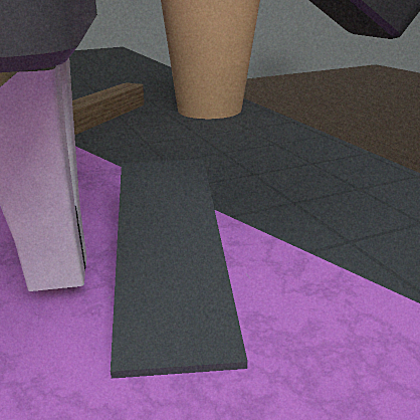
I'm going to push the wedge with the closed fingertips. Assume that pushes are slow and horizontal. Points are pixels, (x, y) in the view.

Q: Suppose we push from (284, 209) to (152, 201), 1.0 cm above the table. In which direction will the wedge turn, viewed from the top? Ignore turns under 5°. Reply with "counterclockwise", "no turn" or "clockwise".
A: counterclockwise

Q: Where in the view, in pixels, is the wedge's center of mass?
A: (167, 230)
